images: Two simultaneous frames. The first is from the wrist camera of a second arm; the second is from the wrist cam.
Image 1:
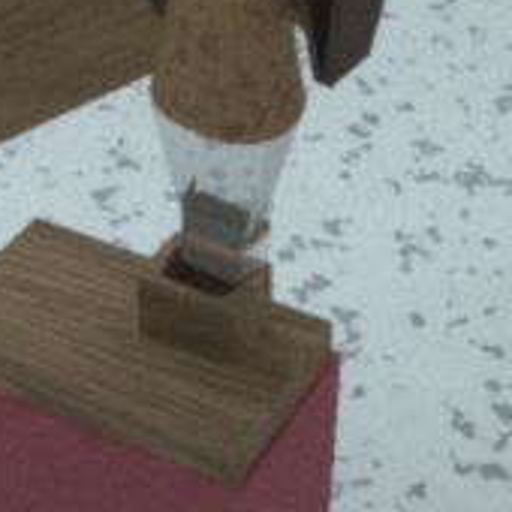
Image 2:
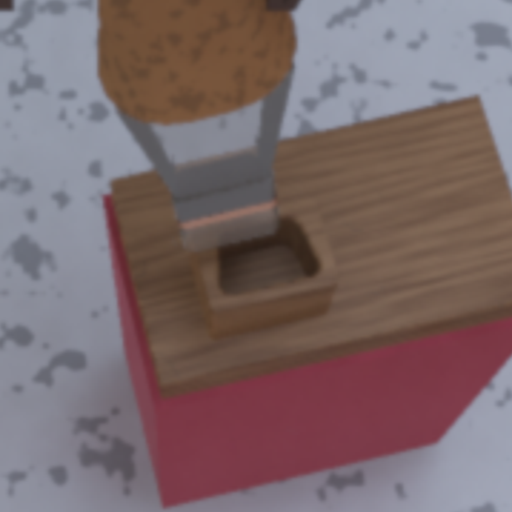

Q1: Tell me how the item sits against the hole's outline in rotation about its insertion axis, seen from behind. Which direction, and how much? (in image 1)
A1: Clockwise, 3 degrees
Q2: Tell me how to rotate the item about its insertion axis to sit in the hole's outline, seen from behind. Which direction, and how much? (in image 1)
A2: Counterclockwise, 3 degrees
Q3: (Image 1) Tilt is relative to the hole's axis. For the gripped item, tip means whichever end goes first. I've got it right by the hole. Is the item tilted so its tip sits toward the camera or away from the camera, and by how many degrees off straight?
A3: Tip away from the camera, 11°
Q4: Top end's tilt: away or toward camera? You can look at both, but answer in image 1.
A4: toward
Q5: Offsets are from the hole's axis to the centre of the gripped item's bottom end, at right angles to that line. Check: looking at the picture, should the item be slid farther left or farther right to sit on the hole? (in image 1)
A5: Farther left
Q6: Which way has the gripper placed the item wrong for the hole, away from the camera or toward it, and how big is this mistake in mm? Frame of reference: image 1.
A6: Toward the camera, 6 mm.
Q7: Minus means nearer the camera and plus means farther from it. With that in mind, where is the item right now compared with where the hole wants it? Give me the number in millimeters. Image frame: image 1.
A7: -6 mm
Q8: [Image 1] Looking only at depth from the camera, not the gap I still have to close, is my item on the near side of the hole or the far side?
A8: It's on the near side.
